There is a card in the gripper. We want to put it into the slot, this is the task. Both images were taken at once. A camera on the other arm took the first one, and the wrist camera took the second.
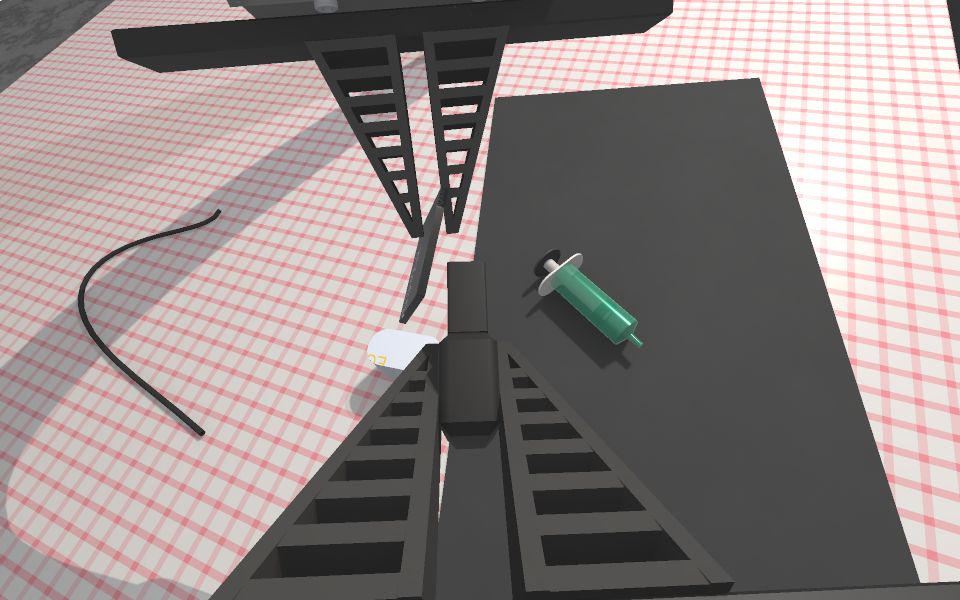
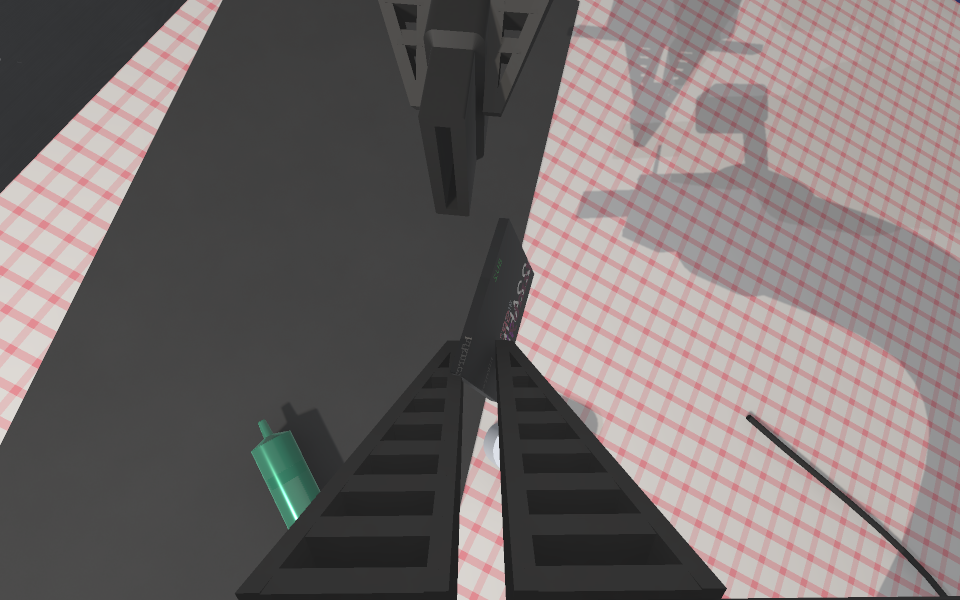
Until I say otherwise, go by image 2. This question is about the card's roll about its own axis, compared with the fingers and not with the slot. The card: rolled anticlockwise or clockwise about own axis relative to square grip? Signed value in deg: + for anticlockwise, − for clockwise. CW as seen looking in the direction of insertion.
18.9
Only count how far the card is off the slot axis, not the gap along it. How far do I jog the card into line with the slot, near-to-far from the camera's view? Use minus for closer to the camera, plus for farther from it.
-19 mm
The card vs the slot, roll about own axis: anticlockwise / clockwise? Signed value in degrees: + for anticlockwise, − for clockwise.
18.8
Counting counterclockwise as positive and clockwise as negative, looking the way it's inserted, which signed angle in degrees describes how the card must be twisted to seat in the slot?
-18.8°
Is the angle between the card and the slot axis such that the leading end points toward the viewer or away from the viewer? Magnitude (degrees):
0.6 degrees toward
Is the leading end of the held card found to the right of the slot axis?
Yes
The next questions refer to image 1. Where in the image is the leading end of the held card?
(410, 311)
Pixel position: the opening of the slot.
(466, 292)
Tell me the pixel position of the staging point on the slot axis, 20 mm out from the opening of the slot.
(465, 214)
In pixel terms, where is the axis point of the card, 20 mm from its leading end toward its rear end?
(425, 245)
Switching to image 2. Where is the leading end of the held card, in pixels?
(518, 247)
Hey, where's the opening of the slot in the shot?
(447, 174)
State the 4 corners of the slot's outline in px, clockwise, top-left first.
(434, 126), (450, 127), (457, 209), (446, 208)
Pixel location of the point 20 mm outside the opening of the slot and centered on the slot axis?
(432, 275)
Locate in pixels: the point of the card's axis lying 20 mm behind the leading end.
(493, 332)
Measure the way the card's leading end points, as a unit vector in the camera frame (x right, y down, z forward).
[0.28, -0.90, 0.33]
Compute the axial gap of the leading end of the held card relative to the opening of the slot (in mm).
4
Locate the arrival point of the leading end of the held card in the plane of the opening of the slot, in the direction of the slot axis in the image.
(520, 232)
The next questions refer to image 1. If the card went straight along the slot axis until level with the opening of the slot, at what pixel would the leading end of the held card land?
(410, 324)
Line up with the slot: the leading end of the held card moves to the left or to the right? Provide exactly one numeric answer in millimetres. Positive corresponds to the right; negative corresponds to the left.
13
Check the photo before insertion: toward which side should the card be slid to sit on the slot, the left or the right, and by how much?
The right, 13 mm
